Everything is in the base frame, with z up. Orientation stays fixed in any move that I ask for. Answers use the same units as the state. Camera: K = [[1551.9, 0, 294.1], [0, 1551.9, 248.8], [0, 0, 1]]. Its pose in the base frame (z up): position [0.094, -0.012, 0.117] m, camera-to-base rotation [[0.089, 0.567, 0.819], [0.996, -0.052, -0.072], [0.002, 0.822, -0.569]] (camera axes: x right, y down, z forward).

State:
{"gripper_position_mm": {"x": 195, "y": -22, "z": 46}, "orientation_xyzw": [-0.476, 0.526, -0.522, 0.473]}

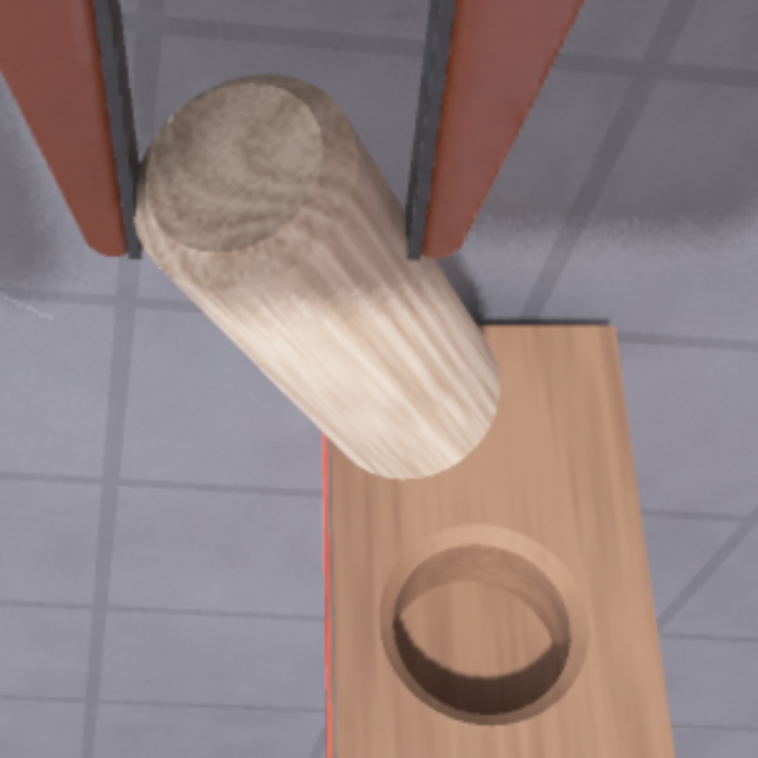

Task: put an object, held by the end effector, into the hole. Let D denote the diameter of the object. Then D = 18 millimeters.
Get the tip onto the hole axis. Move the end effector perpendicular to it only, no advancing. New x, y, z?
{"x": 196, "y": -11, "z": 53}
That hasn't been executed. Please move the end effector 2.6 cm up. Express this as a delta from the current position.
{"x": 0, "y": 0, "z": 26}
